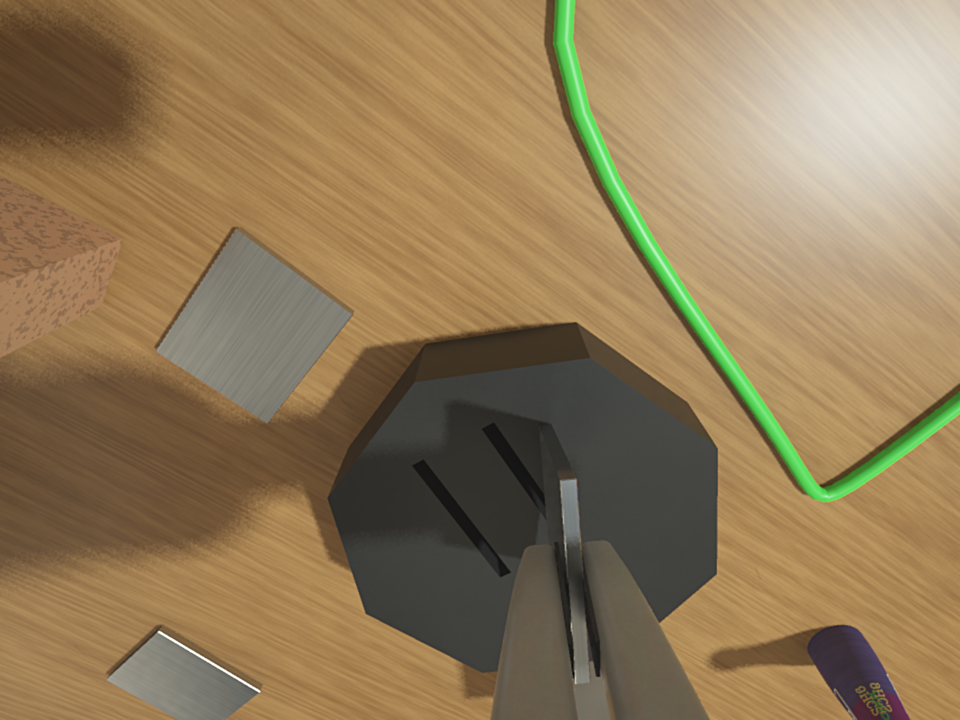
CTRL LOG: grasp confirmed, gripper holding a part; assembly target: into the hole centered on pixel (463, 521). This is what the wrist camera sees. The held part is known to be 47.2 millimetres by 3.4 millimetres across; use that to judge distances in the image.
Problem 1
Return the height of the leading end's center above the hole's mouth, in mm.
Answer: 5.6
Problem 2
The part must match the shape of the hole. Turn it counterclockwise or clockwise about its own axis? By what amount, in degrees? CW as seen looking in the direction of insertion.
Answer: 26.1 deg counterclockwise
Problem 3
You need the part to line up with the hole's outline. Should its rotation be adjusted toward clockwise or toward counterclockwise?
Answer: It should be adjusted toward counterclockwise.
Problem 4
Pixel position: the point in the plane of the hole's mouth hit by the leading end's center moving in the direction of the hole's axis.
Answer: (549, 494)
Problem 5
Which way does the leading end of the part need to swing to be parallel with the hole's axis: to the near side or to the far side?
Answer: near side
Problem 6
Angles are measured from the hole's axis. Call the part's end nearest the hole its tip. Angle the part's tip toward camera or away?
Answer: toward
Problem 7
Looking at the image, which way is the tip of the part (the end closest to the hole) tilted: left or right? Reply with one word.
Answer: left
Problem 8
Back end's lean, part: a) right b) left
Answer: a
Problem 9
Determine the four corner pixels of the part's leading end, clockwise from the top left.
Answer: (538, 425), (551, 423), (563, 583), (551, 585)
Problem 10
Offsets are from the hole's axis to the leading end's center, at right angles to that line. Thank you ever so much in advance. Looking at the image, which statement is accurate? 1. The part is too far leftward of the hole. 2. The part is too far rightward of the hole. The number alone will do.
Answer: 2
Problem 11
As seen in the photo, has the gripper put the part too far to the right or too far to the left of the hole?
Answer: It has put it too far to the right.
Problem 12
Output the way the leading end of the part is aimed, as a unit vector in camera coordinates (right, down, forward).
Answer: [-0.03, -0.18, 0.98]
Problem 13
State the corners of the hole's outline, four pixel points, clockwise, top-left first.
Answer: (411, 465), (423, 459), (511, 572), (500, 577)
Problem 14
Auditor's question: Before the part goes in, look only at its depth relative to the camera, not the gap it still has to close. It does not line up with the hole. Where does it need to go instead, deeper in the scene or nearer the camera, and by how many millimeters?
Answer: Deeper in the scene, 8.8 mm
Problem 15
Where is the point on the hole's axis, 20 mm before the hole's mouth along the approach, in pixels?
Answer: (460, 572)
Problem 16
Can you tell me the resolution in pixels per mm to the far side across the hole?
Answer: 2.8
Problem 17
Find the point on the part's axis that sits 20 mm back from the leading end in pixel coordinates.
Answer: (562, 542)
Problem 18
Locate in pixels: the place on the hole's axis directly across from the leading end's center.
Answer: (463, 534)
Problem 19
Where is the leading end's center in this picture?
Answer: (551, 506)
